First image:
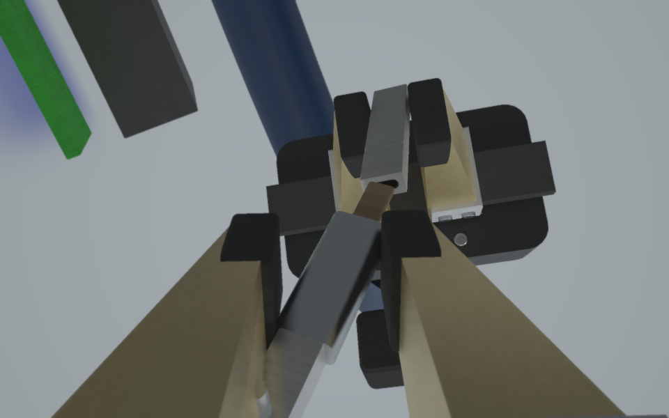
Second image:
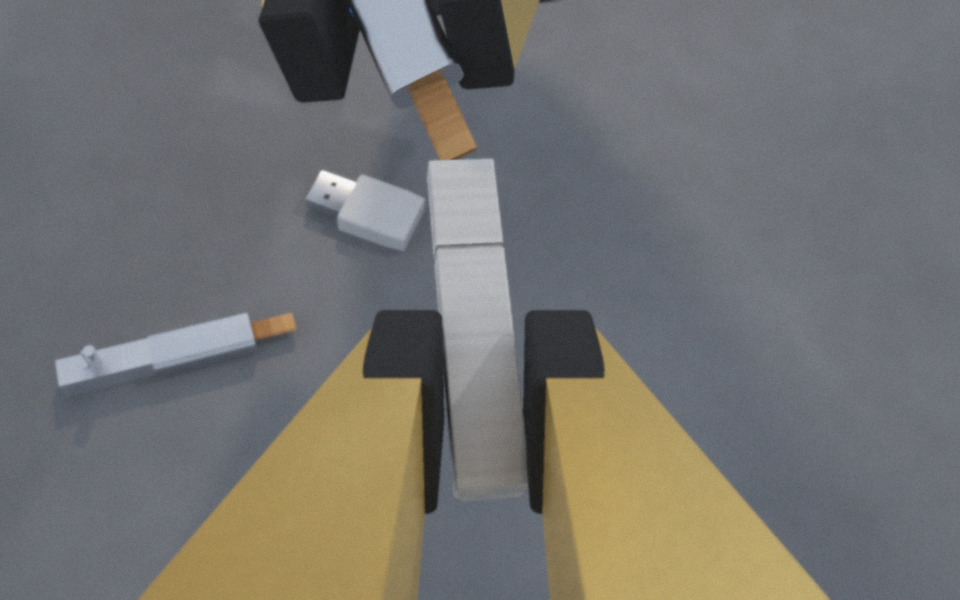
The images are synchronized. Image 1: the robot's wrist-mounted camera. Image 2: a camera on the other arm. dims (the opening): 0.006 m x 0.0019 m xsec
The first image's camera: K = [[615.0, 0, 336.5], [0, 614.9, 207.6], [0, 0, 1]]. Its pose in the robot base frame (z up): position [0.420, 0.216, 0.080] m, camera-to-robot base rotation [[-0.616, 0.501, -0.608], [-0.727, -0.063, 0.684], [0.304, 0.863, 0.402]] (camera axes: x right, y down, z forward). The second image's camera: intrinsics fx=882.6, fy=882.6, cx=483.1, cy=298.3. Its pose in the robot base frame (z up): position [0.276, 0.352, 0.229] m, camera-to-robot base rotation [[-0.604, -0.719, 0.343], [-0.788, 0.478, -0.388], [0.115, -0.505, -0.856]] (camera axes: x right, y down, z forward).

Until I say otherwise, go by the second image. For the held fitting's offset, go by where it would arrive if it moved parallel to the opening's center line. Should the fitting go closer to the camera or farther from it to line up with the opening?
Closer

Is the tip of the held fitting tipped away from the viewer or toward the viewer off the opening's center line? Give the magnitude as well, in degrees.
away, 10.8°

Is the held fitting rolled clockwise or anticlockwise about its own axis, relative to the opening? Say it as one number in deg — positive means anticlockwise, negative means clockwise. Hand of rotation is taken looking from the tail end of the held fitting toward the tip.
-18.1

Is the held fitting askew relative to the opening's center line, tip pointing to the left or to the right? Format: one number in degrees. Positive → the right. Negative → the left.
18.0
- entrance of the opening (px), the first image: (383, 186)
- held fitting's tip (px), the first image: (381, 186)
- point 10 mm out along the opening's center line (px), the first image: (380, 213)
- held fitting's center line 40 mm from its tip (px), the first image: (300, 351)
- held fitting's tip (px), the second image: (459, 156)
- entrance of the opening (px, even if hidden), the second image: (460, 169)
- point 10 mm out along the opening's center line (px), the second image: (454, 110)
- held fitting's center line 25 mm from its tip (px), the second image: (393, 13)
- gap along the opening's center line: 3 mm
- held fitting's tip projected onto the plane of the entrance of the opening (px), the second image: (461, 176)
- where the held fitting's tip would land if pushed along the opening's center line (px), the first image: (382, 177)
